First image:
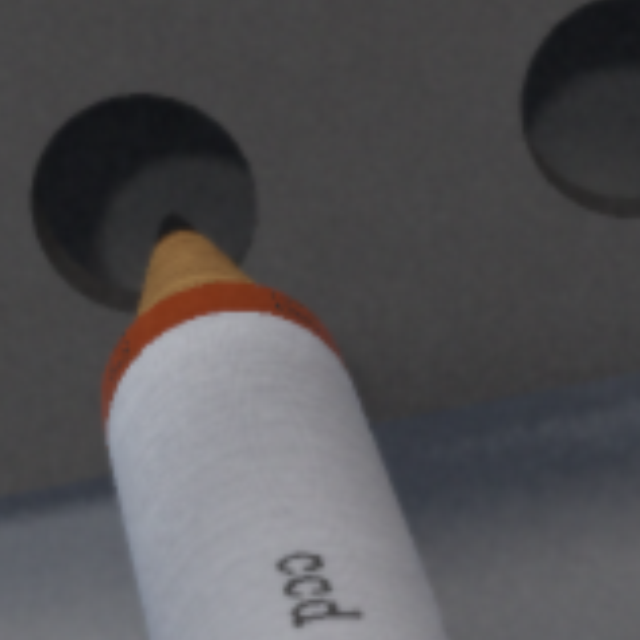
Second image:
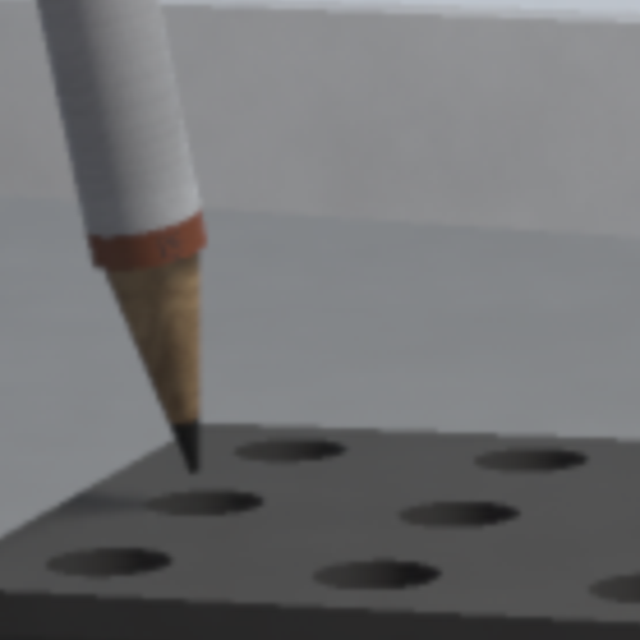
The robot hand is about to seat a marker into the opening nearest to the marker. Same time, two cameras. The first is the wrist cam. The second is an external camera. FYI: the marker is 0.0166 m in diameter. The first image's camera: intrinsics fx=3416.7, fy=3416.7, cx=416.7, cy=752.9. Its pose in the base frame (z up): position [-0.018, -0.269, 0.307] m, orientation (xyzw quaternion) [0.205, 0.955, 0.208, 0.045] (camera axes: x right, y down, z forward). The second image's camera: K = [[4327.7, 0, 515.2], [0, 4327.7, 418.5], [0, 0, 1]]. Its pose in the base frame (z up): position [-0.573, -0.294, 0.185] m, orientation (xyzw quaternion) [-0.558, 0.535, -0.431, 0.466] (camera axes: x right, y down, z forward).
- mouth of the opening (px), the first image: [144, 205]
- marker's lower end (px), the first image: [172, 223]
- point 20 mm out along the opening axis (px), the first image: [123, 282]
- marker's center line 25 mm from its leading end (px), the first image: [211, 352]
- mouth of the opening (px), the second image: [204, 503]
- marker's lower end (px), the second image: [195, 471]
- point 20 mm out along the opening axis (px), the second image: [200, 366]
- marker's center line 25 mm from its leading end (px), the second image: [160, 305]
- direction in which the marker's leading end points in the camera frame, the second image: [0.17, 0.94, 0.30]
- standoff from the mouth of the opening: 5.1 mm
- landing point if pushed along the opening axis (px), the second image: [196, 506]
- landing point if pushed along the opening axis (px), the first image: [176, 205]

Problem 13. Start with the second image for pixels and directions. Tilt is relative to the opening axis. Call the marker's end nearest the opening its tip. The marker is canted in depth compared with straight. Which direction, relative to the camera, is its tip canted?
Away from the camera

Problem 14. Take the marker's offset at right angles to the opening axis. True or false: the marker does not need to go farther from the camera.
False

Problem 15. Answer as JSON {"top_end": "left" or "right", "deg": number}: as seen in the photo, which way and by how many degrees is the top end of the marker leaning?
{"top_end": "left", "deg": 9}

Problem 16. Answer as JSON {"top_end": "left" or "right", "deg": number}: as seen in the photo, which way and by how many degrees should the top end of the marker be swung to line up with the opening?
{"top_end": "right", "deg": 9}

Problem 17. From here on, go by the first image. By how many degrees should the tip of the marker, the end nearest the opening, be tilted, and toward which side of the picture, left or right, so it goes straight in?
11° to the right

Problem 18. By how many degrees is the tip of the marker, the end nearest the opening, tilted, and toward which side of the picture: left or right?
11° to the left
